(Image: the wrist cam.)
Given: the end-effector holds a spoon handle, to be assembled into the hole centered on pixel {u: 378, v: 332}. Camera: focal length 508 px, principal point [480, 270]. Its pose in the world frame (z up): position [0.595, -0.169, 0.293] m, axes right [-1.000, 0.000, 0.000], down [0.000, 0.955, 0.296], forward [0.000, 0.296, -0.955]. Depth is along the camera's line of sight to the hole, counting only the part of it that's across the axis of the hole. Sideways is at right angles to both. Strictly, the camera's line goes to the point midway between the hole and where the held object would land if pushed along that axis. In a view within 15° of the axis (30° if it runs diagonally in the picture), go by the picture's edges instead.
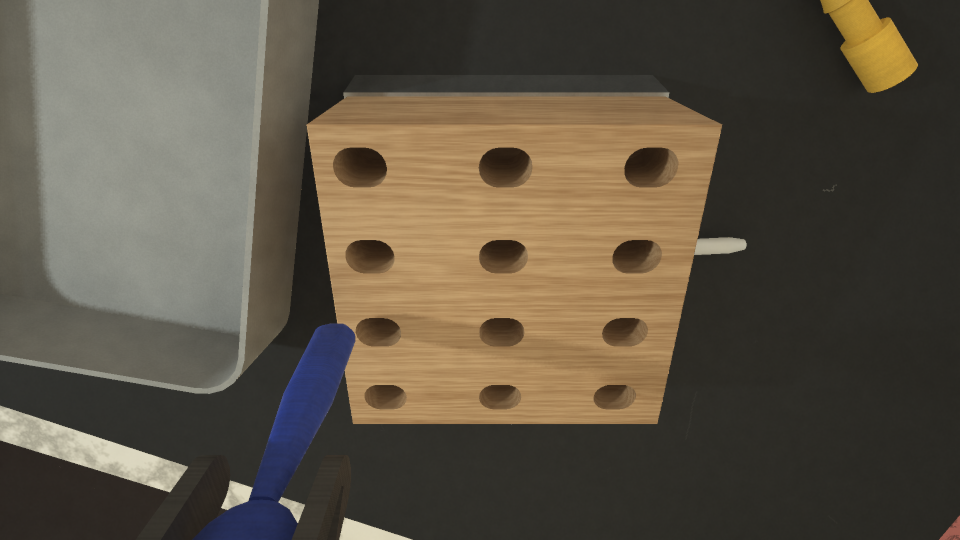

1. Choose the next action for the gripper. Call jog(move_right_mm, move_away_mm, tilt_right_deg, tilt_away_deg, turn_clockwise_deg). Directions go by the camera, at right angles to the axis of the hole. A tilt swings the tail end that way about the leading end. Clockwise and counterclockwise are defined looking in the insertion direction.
jog(13.9, 2.3, 0, 0, 0)
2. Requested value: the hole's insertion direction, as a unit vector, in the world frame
[0.00, -0.18, -0.98]
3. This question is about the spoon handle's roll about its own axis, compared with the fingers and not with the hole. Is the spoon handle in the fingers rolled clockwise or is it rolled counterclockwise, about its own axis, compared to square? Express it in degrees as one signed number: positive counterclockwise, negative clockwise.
0
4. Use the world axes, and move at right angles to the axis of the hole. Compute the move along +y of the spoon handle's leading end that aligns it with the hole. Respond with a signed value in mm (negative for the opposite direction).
7
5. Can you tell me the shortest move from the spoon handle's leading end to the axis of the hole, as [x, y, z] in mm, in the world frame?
[-11.9, 7.4, -1.3]
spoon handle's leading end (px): [337, 330]
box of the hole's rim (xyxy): [355, 318, 401, 346]
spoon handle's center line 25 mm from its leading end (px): [317, 376]
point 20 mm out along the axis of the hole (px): [368, 366]
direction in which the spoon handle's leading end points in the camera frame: [0.00, -0.46, 0.89]
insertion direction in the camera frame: [0.00, -0.46, 0.89]
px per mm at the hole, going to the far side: 2.2
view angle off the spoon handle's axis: 37°
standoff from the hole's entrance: 10 mm
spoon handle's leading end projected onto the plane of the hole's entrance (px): [344, 315]
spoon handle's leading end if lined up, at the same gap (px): [373, 347]
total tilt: 0°
